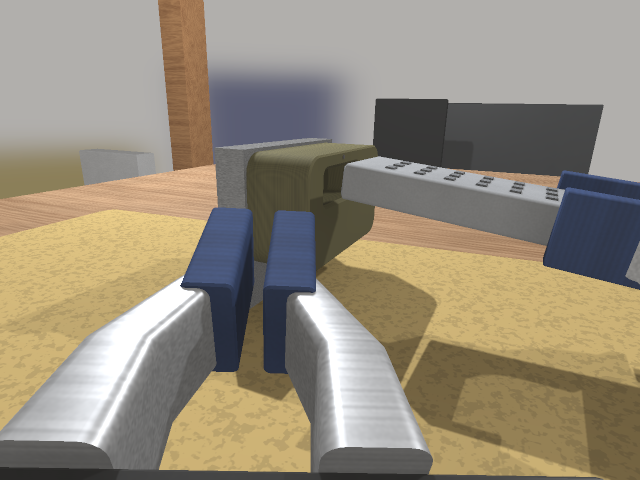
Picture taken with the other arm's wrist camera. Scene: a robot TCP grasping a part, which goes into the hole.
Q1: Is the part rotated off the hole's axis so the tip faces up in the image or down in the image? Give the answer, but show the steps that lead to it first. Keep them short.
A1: Tip at [360, 175]
50 mm back along its center line: [472, 198]
If it were straight, that would be at [475, 185]
The difference has a component of 13.2 px down in the image
At about 2.5 px/mm, that's 13.2 / 2.5 = 5.3 mm
Its back end leans asin(5.3 / 50) = 6° that way, so its tip points up in the image
So: up
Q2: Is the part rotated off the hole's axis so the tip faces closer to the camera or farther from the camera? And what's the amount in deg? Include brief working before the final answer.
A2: If it were straight, the part would be seen about 71° from end-on
It's seen about 69° from end-on
Its back end leans 71 - 69 = 2° closer to the camera, so its tip points farther from the camera
So: 2° farther
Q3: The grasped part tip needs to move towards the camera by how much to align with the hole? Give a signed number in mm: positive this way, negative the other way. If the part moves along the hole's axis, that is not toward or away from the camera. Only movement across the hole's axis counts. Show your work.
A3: Tip at [360, 175], hole at [342, 182]
Gap along the axis ≈ 13.1 mm
Pushed straight in, it lands at [333, 173]
Its miss has a component of 9.4 px closer to the camera
Scale that way ≈ 0.79 px/mm
Offset = 9.4 / 0.79 = 11.9 mm
So: -11.9
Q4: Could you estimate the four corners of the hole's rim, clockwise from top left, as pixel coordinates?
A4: [325, 170], [357, 161], [356, 192], [324, 206]
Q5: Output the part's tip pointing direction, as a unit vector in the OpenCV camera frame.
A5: [-0.88, -0.26, 0.40]
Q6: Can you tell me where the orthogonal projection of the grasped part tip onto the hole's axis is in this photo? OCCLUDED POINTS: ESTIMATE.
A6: [367, 185]
